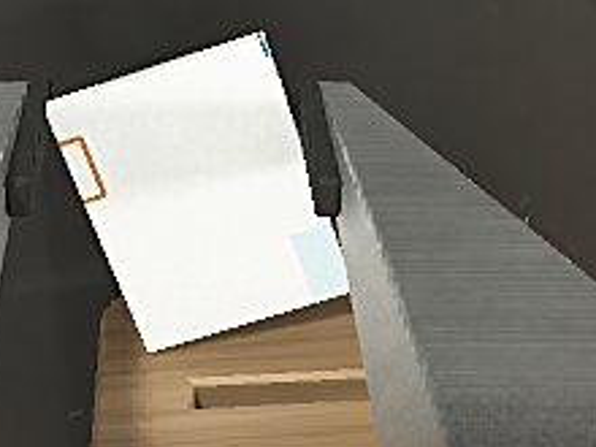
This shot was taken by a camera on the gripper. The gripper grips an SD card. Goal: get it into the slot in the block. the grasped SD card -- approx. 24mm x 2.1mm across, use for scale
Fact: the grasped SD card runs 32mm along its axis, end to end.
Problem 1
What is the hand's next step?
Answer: Tilt the SD card's tail end 16.4 degrees right, pivoting on its leading end. Shift the SD card 6.7 mm right and 6.5 mm to the near side. Then slide it straight in.
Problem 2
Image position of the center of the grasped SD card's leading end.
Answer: (250, 317)
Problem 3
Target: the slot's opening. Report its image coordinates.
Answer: (313, 387)
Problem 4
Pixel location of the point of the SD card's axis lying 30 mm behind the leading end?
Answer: (159, 87)
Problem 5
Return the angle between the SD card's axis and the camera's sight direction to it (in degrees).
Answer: 56.8 degrees
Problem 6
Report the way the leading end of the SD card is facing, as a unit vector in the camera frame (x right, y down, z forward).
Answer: [0.34, 0.88, 0.34]
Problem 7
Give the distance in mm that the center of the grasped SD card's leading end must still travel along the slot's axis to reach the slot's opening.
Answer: 4.5 mm
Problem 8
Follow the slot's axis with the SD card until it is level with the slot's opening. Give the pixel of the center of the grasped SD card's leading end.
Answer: (251, 351)
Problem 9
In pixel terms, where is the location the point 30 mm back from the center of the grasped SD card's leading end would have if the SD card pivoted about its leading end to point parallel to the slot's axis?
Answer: (240, 72)
